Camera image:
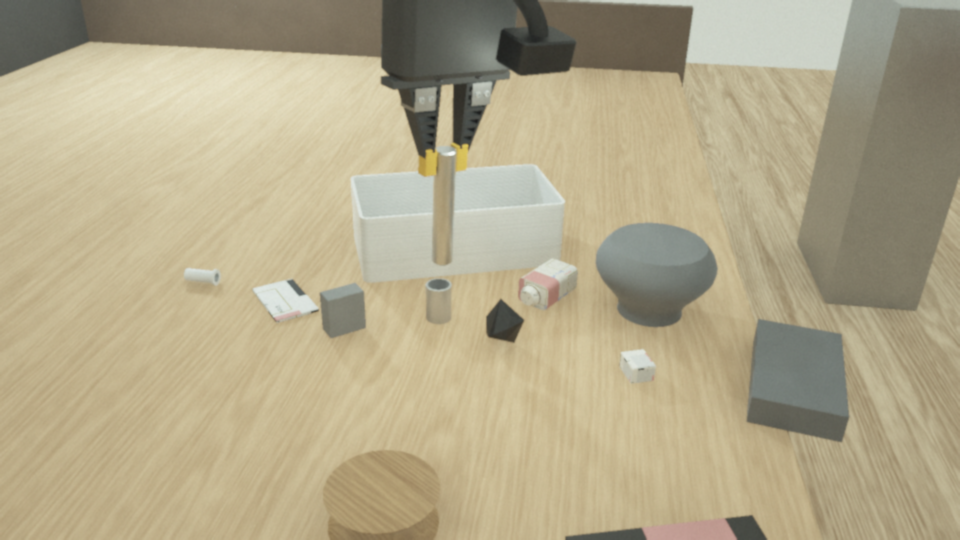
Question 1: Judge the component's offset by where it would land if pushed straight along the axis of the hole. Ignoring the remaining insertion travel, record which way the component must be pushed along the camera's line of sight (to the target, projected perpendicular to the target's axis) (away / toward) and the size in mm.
Away, 3 mm
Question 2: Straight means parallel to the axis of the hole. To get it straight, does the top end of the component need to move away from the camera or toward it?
Away
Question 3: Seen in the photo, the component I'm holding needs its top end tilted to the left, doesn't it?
Yes
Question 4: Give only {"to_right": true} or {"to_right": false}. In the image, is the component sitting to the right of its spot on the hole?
{"to_right": true}
